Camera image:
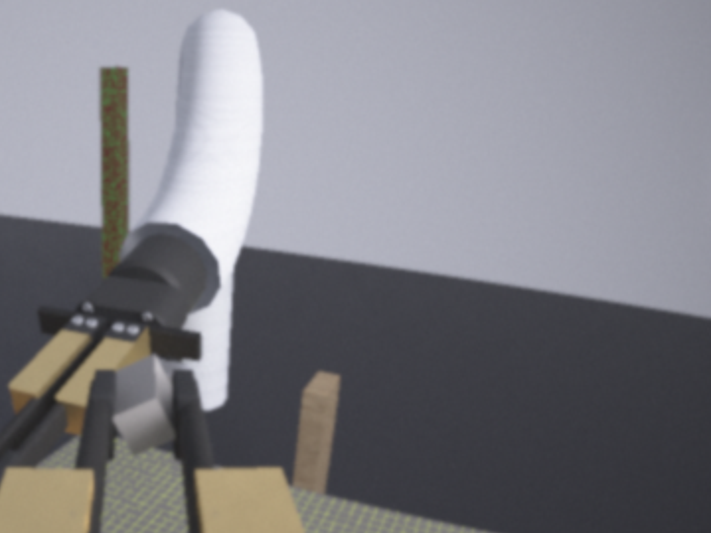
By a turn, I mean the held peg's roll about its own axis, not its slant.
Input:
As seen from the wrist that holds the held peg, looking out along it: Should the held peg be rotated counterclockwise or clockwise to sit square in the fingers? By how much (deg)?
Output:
26 degrees clockwise

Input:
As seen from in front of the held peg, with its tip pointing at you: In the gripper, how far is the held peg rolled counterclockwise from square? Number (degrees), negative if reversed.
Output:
-26

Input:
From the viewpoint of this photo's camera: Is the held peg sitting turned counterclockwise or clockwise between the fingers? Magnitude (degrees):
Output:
26 degrees counterclockwise

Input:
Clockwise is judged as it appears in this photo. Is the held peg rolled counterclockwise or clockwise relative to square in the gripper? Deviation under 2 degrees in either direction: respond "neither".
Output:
counterclockwise
